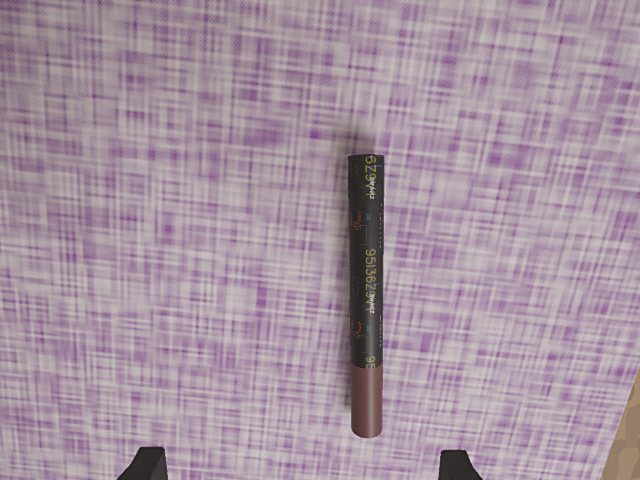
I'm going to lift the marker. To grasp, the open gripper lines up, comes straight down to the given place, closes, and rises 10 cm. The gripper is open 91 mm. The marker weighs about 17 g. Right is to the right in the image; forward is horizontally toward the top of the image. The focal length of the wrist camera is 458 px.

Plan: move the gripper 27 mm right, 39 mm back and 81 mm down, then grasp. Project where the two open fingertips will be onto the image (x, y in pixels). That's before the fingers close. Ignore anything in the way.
[275, 413] and [447, 414]

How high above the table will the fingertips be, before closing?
3 mm

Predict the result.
It's held firmly, and lifts cleanly.

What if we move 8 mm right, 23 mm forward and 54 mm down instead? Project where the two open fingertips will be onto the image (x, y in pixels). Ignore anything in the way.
[221, 331] and [430, 333]

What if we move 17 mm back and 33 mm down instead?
[197, 443] and [416, 445]
